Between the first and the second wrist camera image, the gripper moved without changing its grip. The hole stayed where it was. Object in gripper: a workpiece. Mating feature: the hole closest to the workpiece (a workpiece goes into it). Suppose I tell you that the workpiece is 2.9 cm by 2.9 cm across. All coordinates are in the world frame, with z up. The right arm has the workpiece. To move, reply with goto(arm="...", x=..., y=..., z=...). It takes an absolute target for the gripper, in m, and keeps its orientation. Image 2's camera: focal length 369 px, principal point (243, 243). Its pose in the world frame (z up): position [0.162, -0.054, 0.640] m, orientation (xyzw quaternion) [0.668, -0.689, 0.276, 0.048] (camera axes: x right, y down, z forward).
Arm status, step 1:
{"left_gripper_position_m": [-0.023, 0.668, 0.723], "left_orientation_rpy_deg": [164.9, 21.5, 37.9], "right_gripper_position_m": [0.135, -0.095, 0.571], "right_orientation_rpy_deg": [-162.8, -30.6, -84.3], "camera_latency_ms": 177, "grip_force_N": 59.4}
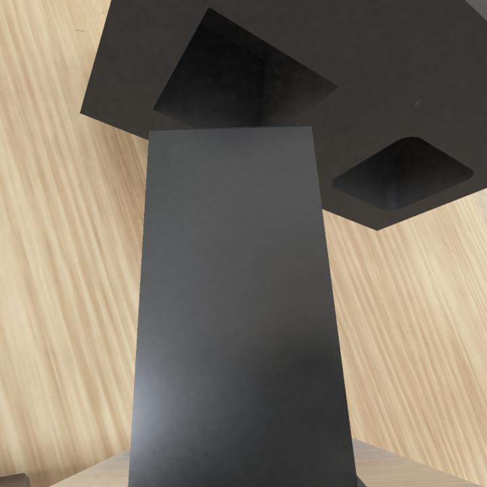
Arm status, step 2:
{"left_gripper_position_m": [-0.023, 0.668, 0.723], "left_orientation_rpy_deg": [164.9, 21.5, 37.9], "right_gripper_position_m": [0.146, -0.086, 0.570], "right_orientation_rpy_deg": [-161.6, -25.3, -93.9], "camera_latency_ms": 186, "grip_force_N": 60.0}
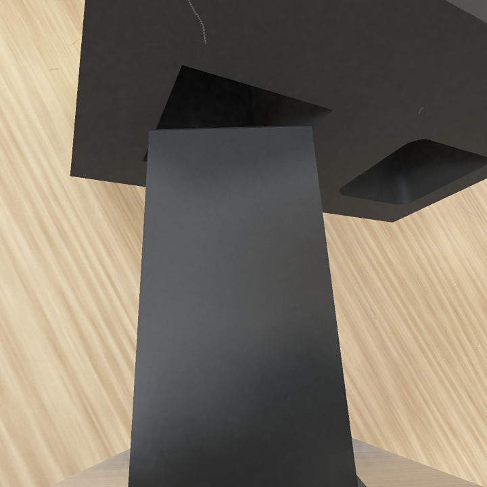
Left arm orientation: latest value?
[164.9, 21.5, 37.9]

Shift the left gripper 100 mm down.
goto(arm="left", x=-0.023, y=0.668, z=0.623)
